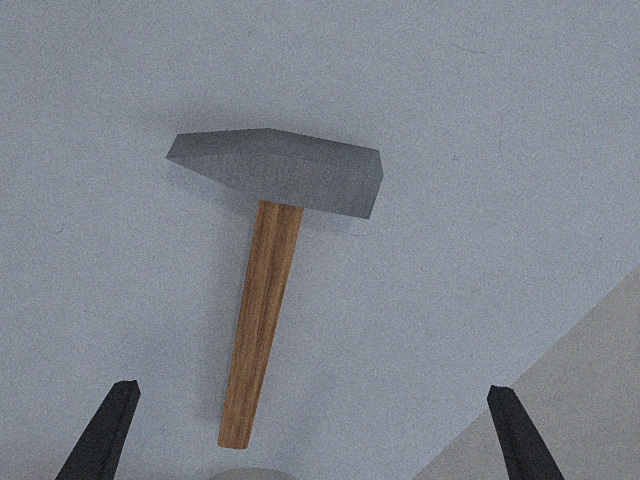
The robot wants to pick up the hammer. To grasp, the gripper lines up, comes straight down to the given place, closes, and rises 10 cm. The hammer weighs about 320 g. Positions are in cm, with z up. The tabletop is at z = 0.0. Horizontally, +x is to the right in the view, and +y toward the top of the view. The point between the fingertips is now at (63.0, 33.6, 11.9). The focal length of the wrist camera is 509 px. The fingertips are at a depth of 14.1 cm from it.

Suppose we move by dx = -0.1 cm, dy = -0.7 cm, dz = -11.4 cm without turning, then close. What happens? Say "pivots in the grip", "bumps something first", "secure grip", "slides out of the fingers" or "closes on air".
secure grip

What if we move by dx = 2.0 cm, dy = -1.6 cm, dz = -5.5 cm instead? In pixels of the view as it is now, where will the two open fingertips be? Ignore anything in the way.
(240, 292) and (494, 297)
